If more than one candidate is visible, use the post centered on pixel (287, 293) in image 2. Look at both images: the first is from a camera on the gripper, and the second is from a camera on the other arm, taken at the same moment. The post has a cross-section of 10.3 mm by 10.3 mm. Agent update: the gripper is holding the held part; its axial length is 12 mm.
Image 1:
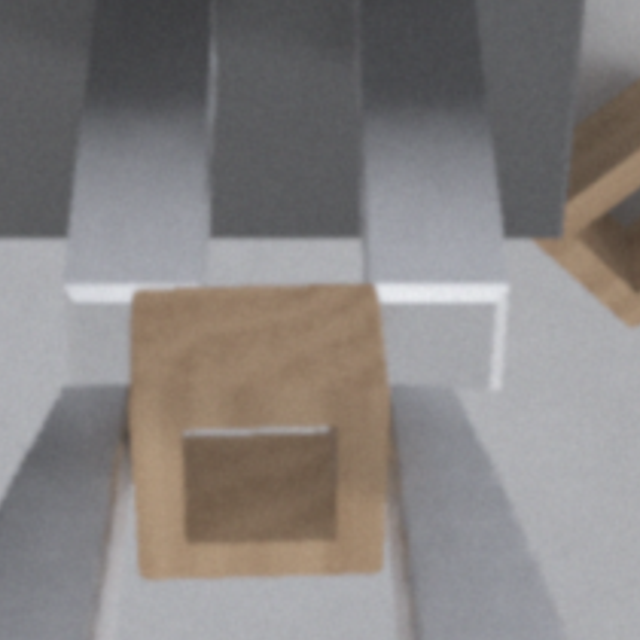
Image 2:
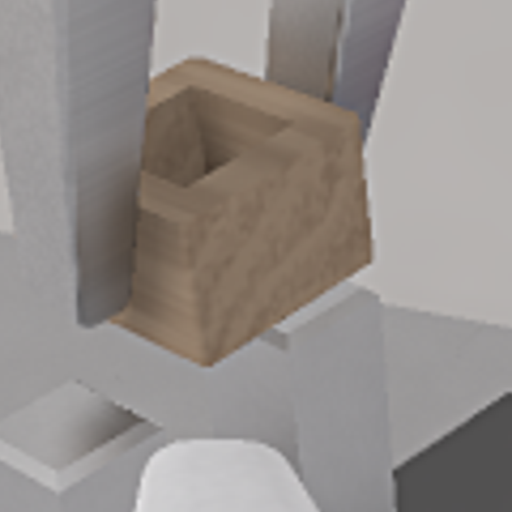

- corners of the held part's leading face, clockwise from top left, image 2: (46, 294), (216, 193), (379, 260), (207, 372)

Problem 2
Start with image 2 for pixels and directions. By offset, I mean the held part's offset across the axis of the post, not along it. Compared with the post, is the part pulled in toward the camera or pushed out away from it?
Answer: Pulled in

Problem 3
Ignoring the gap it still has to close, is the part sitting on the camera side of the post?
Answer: Yes
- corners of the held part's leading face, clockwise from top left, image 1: (130, 285), (378, 279), (372, 464), (139, 470)
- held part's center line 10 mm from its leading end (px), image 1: (259, 470)
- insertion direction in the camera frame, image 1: [0.00, -0.66, 0.75]
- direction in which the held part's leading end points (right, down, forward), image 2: [0.11, 0.75, 0.65]
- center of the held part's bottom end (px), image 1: (255, 378)
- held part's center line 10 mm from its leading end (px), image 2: (192, 156)
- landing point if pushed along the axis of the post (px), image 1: (256, 321)
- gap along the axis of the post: 7 mm
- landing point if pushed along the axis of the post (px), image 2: (222, 354)

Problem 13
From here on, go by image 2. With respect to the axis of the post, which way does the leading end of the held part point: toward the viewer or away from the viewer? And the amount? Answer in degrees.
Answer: 1.3° away
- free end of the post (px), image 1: (133, 346)
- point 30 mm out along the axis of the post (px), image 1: (112, 631)
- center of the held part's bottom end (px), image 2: (212, 277)

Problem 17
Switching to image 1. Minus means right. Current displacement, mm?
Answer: -9 mm
